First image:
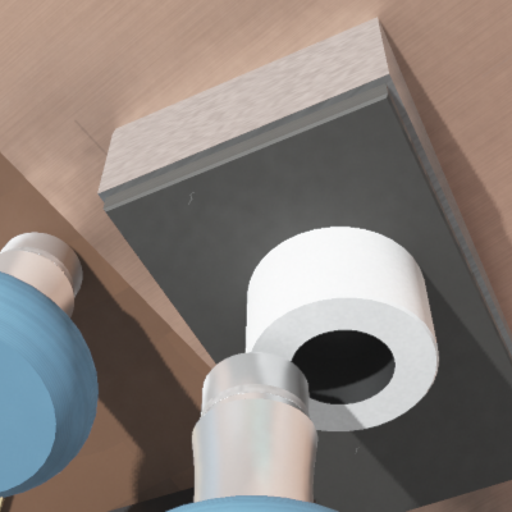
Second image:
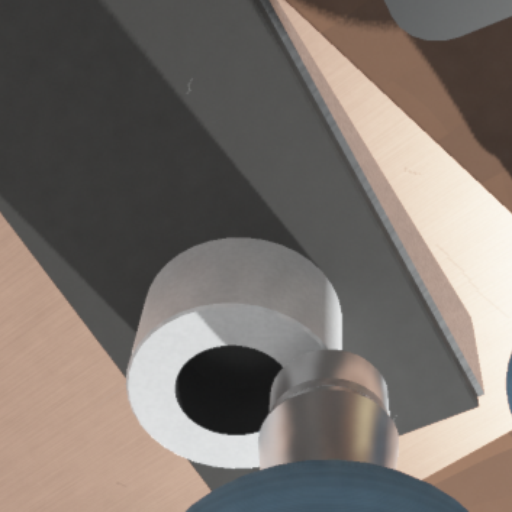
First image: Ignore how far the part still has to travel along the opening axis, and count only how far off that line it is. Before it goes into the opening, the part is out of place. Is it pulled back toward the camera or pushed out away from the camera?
Pushed out

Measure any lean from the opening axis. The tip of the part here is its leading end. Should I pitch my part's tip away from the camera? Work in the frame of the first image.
Yes.

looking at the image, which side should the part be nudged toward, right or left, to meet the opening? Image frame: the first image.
right

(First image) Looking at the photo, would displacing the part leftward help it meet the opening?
No
